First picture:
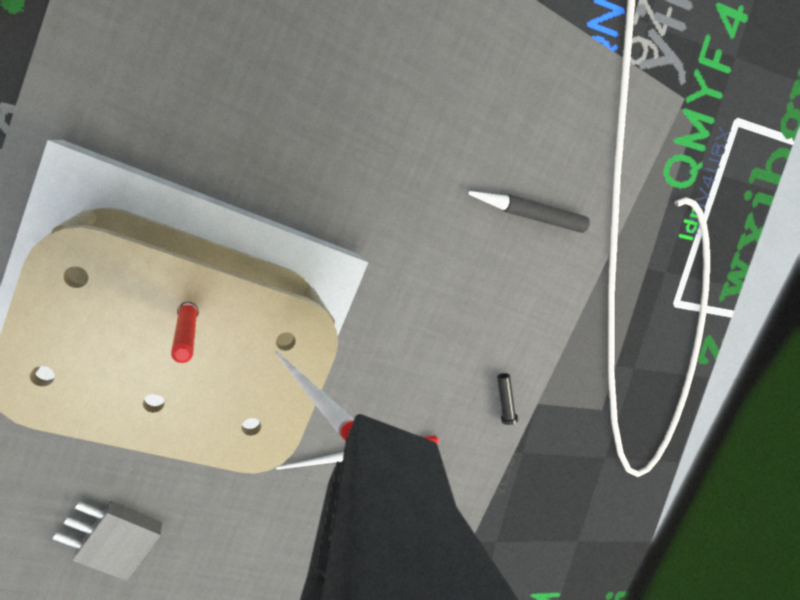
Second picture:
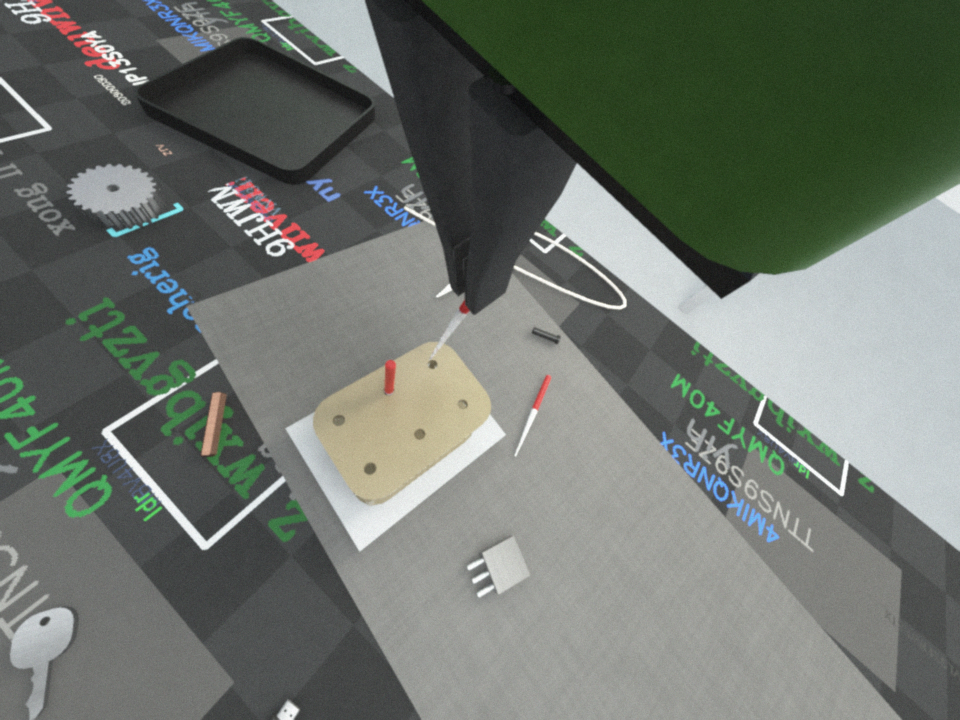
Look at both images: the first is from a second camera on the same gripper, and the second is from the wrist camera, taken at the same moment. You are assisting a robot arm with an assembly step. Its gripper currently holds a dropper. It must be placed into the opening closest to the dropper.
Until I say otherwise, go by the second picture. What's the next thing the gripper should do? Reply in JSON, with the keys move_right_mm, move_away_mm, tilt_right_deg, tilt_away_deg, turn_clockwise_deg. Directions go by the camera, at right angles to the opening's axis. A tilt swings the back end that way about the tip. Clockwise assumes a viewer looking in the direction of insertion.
{"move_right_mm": 2.4, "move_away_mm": 3.6, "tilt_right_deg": -12, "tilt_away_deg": -15, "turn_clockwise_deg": 0}
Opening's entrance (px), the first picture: (285, 341)
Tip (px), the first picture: (276, 352)
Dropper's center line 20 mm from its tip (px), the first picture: (306, 384)
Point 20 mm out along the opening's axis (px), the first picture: (294, 365)
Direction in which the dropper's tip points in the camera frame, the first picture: [-0.56, -0.35, 0.75]
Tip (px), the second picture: (429, 359)
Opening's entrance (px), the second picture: (432, 364)
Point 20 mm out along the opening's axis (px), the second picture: (437, 349)
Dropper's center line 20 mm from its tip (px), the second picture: (444, 338)
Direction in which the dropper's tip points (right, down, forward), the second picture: [-0.47, 0.56, 0.68]
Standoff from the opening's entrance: 12.5 mm
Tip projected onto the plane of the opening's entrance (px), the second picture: (427, 368)
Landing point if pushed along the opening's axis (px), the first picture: (272, 338)
